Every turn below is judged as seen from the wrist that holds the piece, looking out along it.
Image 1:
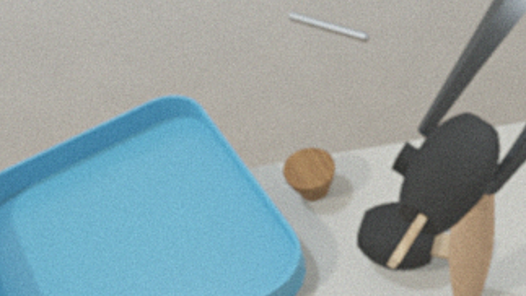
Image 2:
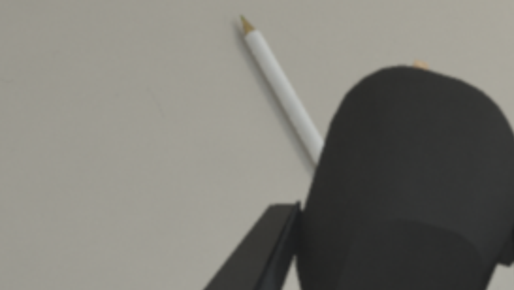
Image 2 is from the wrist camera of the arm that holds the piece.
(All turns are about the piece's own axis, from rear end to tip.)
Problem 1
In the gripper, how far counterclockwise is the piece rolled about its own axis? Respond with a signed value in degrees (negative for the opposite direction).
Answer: -18.4

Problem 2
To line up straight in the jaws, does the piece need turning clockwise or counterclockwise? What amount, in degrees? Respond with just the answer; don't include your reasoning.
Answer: 18.4° counterclockwise
